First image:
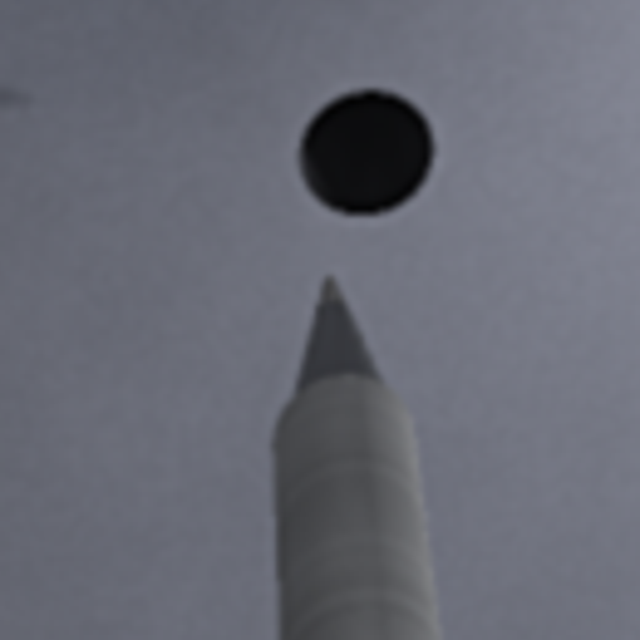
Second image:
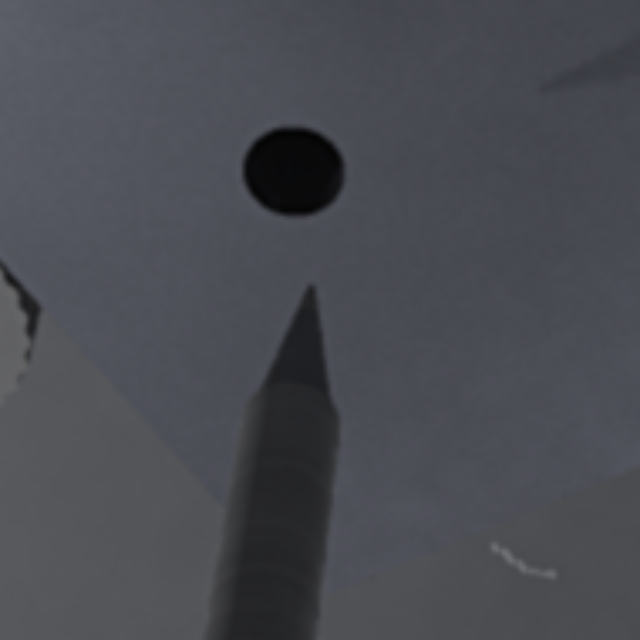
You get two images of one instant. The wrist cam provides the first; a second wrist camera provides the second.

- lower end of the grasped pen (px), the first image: [329, 281]
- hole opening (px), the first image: [367, 153]
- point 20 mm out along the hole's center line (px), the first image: [390, 285]
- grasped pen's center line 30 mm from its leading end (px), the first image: [354, 574]
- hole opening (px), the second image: [293, 172]
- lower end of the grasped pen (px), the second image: [311, 287]
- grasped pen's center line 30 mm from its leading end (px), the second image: [274, 536]
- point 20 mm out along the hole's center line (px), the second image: [274, 315]
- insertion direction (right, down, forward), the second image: [0.10, -0.78, 0.61]
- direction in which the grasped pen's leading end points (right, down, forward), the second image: [0.12, -0.75, 0.65]
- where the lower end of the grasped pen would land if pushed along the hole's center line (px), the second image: [326, 152]
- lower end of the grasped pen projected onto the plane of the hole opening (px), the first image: [314, 156]
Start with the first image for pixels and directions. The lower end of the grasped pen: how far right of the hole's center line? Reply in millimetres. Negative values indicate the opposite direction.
-3.5
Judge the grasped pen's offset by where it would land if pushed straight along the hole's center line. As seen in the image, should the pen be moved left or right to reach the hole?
Right
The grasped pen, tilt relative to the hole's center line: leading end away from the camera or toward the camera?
toward
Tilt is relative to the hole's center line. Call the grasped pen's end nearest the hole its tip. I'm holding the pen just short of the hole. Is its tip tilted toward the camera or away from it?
Toward the camera.
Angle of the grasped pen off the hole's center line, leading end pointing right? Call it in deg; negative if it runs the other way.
1
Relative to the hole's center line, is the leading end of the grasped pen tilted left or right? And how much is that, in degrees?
right, 1 deg
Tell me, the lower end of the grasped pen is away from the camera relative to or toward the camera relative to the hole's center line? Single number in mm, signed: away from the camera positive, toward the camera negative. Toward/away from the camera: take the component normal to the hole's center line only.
-0.5
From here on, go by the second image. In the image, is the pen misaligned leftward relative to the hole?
No
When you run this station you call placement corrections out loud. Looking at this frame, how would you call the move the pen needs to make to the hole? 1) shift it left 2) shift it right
1
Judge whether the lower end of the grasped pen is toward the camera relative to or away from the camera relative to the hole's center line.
toward
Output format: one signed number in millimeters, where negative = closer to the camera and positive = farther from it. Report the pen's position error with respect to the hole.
-2.3
